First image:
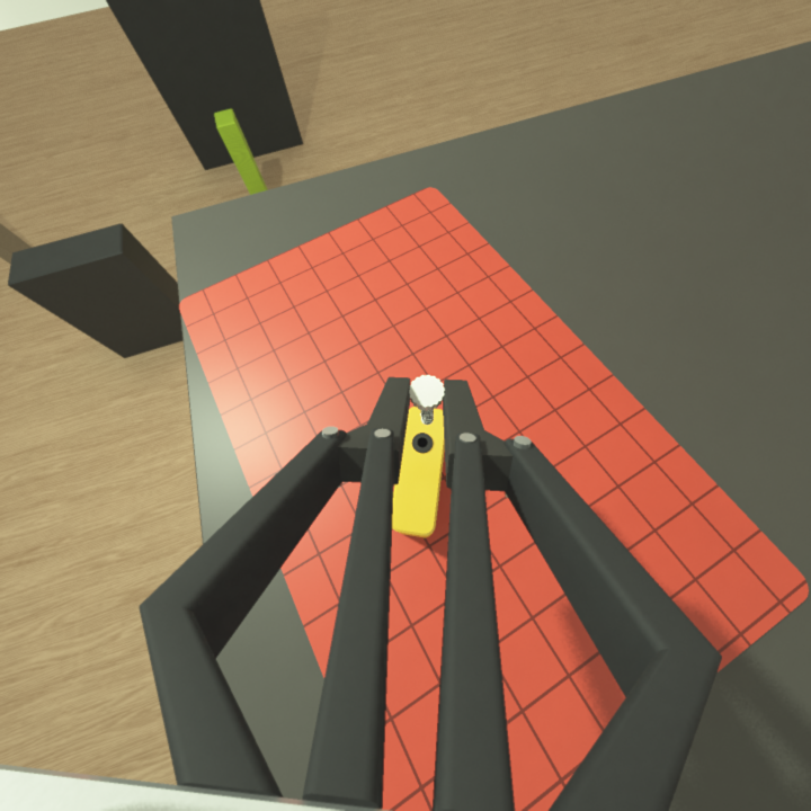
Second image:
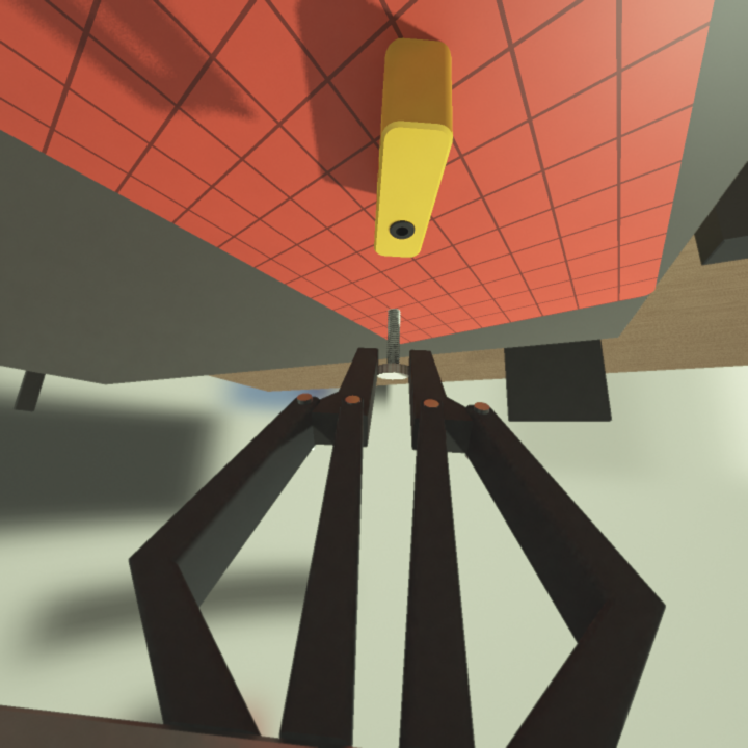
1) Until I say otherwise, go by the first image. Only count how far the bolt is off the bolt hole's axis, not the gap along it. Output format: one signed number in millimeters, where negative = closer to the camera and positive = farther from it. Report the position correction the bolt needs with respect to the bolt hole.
1.3
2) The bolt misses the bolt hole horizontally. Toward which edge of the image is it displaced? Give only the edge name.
right
